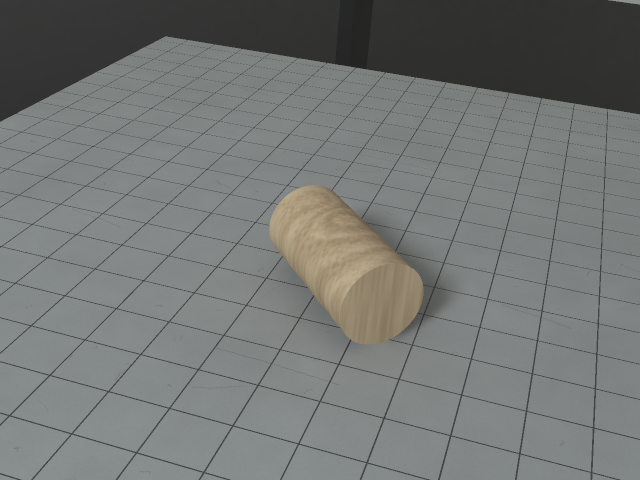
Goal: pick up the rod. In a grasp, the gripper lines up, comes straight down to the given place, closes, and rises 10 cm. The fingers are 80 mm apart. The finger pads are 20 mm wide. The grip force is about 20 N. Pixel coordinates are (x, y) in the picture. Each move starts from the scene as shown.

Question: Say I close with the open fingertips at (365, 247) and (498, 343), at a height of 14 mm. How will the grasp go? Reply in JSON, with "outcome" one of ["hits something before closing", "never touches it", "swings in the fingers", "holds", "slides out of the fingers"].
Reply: {"outcome": "hits something before closing"}

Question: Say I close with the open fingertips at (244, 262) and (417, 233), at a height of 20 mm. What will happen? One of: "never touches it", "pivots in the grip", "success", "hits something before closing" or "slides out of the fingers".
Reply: success

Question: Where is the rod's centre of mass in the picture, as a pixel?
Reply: (341, 260)
